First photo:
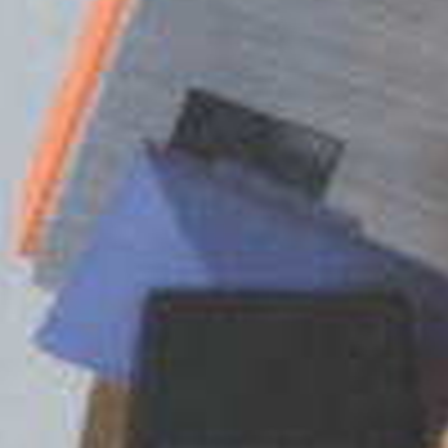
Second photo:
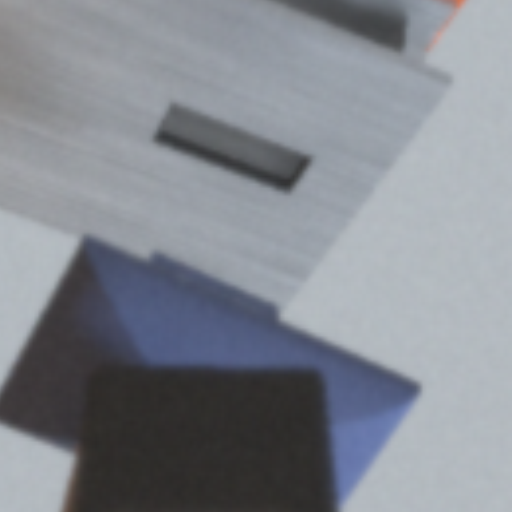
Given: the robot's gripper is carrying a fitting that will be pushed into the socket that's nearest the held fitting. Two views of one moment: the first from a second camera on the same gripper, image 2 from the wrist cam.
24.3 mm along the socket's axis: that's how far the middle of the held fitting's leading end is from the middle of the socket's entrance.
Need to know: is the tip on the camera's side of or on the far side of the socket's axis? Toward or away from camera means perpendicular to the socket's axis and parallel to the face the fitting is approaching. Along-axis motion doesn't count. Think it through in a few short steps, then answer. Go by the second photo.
The second photo: tip at [206, 292], socket at [232, 149]
The first photo: tip at [281, 205], socket at [256, 146]
Let g be the gap along the axis, d the offset away from the second photo's camera, and s the offset to the right in the second photo
s ≈ 0.4 mm
In the second photo it looks 16.6 mm out along the axis: 0.73 g + 0.68 d = 16.6
In the first photo it looks 6.2 mm out along the axis: 0.22 g - 0.71 d - 0.68 s = 6.2
Solving: g = 24.2 mm, d = -1.6 mm
Answer: camera's side
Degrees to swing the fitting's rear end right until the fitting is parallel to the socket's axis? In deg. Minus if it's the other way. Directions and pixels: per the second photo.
-5
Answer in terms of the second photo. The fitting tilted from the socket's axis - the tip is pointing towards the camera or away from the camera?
away
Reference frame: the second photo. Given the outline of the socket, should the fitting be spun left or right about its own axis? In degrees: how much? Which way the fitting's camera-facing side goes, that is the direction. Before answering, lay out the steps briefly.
Across its tip, its midline runs from [146, 265] to [265, 318]
Matched to the socket, that would run from [144, 269] to [267, 315]
So it's rolled about 4° right
Answer: 4° left
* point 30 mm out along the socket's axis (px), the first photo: [296, 199]
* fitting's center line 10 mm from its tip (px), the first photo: [280, 261]
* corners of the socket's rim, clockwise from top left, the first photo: [193, 90], [340, 145], [318, 201], [170, 147]
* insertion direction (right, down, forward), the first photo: [-0.16, -0.09, 0.98]
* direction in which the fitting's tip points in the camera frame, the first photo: [-0.01, -0.42, 0.91]
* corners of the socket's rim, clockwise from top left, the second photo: [174, 105], [309, 158], [287, 191], [156, 140]
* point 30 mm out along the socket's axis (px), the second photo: [192, 341]
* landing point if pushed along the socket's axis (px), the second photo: [237, 140]
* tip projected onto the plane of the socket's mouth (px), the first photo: [250, 161]
